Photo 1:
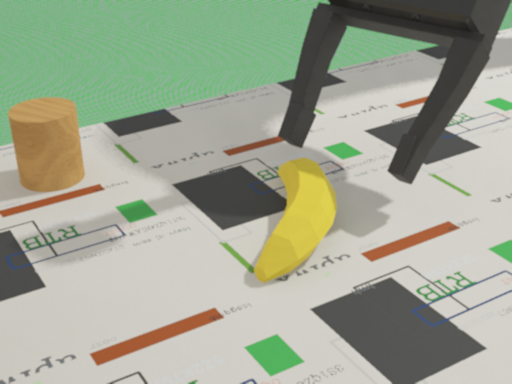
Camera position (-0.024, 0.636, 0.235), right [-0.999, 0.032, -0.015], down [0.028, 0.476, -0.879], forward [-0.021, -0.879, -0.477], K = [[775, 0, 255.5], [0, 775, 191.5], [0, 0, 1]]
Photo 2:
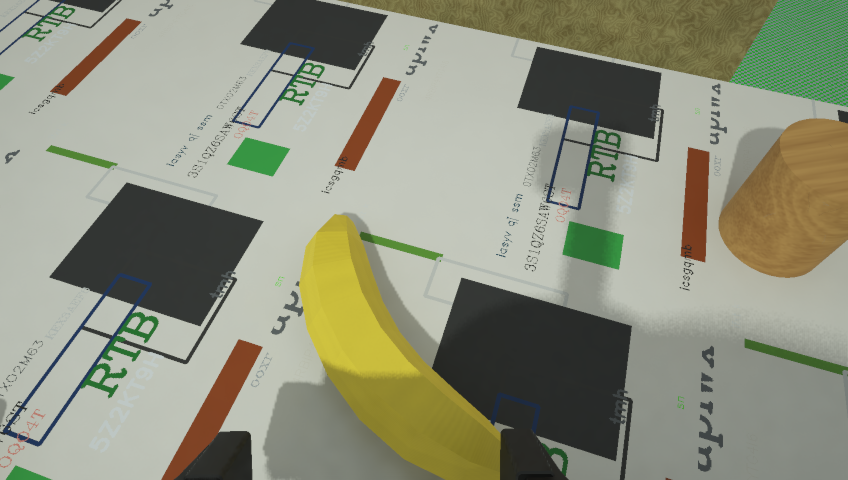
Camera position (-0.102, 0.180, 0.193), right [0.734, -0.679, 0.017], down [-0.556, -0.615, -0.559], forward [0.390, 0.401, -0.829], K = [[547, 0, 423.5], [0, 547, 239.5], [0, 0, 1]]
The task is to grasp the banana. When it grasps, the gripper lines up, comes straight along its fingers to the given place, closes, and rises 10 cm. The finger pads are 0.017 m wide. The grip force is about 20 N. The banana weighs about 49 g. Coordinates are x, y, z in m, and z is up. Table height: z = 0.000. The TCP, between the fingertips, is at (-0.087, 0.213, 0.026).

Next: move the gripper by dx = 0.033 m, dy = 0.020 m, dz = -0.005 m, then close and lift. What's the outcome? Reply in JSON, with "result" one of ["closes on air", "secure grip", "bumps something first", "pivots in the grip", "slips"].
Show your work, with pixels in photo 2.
Open fingertips: (307, 348) and (520, 347)
Their height above the table: 0.021 m
Way in: clear.
The fingers overlap it by 0.012 m from their tips.
They meet a corner or a slope.
That's too steep for friction to hold.
Answer: {"result": "slips"}

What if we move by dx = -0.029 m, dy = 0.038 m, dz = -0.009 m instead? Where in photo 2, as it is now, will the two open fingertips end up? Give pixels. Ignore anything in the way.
(112, 440) and (344, 438)

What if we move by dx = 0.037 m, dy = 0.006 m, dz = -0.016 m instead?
(345, 381) and (552, 379)
